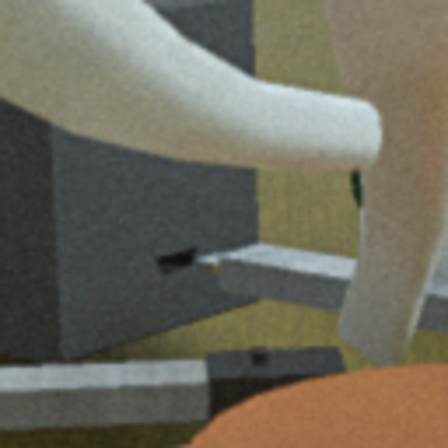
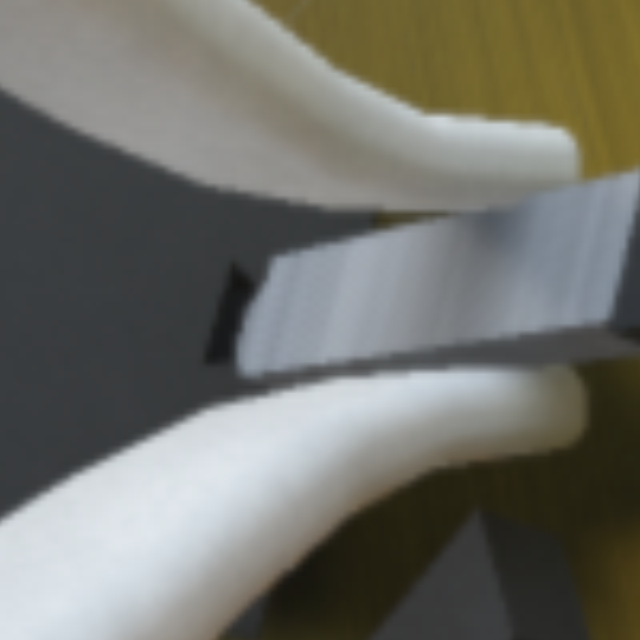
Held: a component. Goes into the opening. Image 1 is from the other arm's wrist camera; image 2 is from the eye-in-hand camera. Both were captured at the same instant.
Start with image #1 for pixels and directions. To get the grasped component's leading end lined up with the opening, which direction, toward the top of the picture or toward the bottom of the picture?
Down

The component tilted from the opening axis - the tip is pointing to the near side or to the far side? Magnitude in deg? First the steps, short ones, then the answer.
Tip at x=204, y=260
30 mm back along its center line: x=383, y=292
If it were straight, that would be at x=375, y=295
The difference has a component of 7.5 px to the far side
At about 4.68 px/mm, that's 7.5 / 4.68 = 1.6 mm
Its tail end leans asin(1.6 / 30) = 3° that way, so its tip points to the near side
Final answer: 3° to the near side

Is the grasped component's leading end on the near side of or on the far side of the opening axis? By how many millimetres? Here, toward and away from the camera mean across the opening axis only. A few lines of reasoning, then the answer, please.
Image #1: tip at x=204, y=260, opening at x=177, y=262
Image #2: tip at x=246, y=334, opening at x=233, y=319
Let g be the gap along the axis, d the offset away from image #1's camera, and s the offset downward in image #1
s ≈ -1.1 mm
In image #1 it looks 3.7 mm out along the axis: 0.73 g + 0.68 d = 3.7
In image #2 it looks 1.2 mm across the axis (down is positive): -0.74 d + 0.67 s = 1.2
Solving: g = 7.5 mm, d = -2.6 mm
Final answer: 2.6 mm to the near side

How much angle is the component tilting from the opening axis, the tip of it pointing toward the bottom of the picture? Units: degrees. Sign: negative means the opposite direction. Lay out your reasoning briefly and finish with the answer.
Tip at x=204, y=260
30 mm back along its center line: x=383, y=292
If it were straight, that would be at x=375, y=295
The difference has a component of 4.2 px toward the top of the picture
At about 7.81 px/mm, that's 4.2 / 7.81 = 0.5 mm
Its tail end leans asin(0.5 / 30) = 1° that way, so its tip points toward the bottom of the picture
Final answer: 1
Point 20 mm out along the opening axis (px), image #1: x=283, y=284
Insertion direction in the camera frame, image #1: [-0.75, -0.15, 0.65]
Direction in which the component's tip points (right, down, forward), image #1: [-0.78, -0.14, 0.61]
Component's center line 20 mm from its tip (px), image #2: x=380, y=310
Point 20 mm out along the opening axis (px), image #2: x=355, y=309
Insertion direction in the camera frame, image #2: [-0.50, 0.08, 0.86]
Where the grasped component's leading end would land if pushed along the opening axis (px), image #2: x=205, y=337
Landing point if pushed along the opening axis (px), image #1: x=166, y=252

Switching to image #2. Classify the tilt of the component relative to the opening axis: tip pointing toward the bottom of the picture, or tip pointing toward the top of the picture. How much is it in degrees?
3° down

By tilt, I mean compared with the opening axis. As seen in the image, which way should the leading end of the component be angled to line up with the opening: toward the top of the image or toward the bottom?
top
